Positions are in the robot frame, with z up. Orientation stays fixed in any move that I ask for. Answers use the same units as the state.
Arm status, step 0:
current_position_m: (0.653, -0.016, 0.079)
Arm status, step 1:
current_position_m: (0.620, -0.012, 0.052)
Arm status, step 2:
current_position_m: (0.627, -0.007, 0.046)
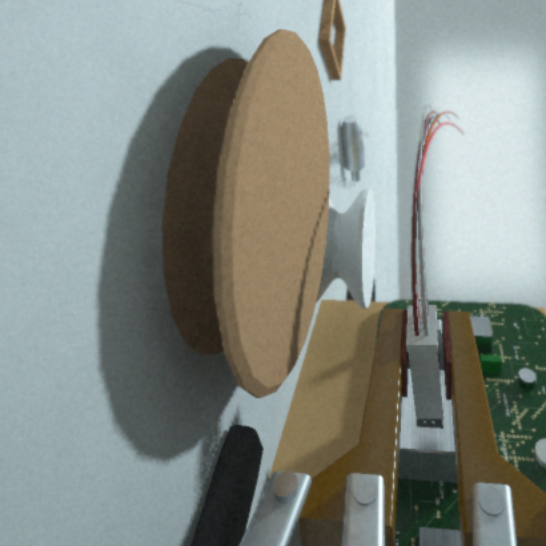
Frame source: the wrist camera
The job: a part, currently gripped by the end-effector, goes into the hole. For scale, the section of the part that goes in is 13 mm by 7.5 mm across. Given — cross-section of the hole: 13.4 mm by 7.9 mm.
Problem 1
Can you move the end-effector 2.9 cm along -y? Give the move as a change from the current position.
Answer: (0.000, -0.029, 0.000)

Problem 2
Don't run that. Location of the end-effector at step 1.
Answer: (0.620, -0.012, 0.052)
